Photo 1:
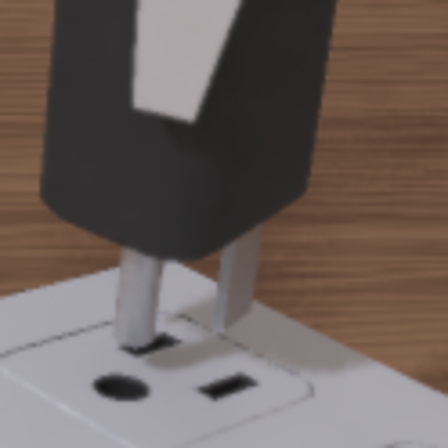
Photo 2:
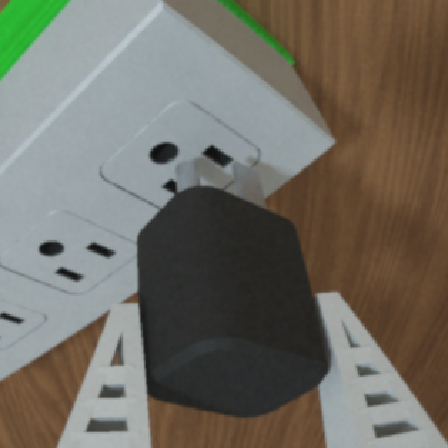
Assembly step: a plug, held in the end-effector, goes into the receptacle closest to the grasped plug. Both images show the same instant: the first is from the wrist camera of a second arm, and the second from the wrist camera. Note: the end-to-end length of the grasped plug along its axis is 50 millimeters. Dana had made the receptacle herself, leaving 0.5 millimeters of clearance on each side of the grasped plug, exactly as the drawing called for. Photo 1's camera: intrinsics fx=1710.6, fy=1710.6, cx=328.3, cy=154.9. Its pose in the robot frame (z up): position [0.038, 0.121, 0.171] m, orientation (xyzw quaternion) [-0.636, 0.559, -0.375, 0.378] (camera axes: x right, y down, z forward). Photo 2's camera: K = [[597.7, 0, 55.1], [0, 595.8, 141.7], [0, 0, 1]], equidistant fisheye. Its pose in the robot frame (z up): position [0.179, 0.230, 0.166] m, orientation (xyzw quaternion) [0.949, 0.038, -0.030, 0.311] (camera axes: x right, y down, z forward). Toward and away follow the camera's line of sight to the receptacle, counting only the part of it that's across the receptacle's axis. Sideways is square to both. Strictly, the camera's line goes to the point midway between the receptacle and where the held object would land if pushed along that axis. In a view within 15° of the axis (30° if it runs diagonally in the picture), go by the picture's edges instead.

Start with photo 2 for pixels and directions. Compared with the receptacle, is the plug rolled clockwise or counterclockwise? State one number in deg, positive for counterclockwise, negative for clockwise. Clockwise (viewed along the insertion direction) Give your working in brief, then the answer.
Across its tip, its midline runs from [177, 163] to [237, 189]
Matched to the receptacle, that would run from [182, 158] to [232, 194]
So it's rolled about 11° counterclockwise
Answer: 11
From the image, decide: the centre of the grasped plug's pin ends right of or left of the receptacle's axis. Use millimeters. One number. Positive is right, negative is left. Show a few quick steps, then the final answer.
Tip at [208, 176], receptacle at [182, 164]
Gap along the axis ≈ 5.0 mm
Pushed straight in, it lands at [202, 160]
Its miss has a component of 20.6 px right
Scale that way ≈ 4.49 px/mm
Offset = 20.6 / 4.49 = 4.6 mm
Answer: 4.6
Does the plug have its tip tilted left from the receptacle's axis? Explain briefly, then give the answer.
Tip at [208, 176]
30 mm back along its center line: [225, 291]
If it were straight, that would be at [244, 292]
The difference has a component of 17.8 px left
At about 5.42 px/mm, that's 17.8 / 5.42 = 3.3 mm
Its back end leans asin(3.3 / 30) = 6° that way, so its tip points right
Answer: No
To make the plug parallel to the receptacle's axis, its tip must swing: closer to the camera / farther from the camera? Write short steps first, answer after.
If it were straight, the plug would be seen about 49° from end-on
It's seen about 45° from end-on
Its back end leans 49 - 45 = 4° closer to the camera, so its tip points farther from the camera
Answer: Closer
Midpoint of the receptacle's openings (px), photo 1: [158, 375]
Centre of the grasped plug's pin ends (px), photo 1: [162, 319]
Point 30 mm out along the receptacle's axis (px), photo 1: [195, 129]
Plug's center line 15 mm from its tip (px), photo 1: [175, 205]
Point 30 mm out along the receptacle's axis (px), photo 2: [213, 275]
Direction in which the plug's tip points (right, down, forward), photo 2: [0.07, -0.66, 0.75]
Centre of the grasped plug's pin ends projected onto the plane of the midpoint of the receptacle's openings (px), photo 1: [156, 357]
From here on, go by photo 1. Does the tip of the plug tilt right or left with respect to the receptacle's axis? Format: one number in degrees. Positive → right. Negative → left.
1
